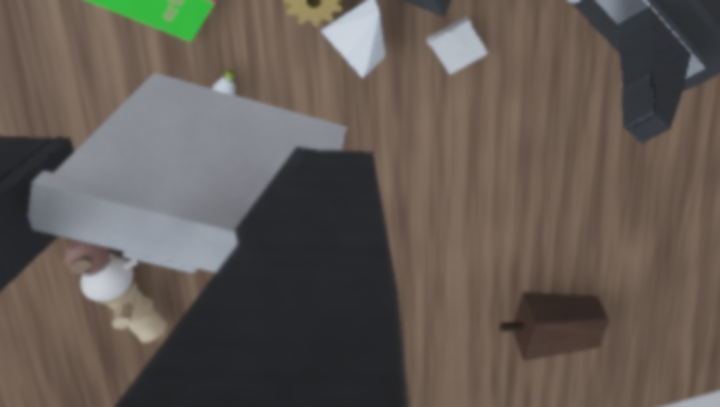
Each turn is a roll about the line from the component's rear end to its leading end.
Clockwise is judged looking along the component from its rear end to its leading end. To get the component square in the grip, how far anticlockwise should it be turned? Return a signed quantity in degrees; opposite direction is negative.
19
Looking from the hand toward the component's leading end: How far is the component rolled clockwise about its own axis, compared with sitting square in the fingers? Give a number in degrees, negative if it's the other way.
19
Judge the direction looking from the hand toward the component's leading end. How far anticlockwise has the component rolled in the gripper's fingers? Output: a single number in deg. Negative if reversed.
-19
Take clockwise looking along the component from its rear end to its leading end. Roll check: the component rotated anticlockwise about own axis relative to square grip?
no
